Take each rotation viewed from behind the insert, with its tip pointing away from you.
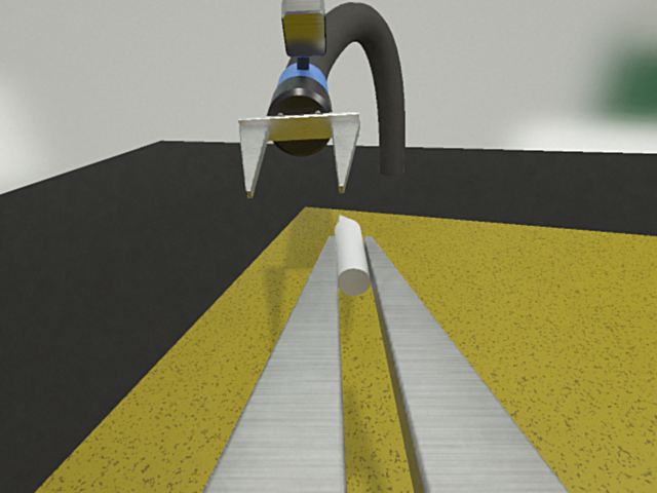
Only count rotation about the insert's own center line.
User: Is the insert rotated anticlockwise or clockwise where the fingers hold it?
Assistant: clockwise

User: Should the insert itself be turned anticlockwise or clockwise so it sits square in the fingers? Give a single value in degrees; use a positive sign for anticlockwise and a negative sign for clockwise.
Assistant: 23
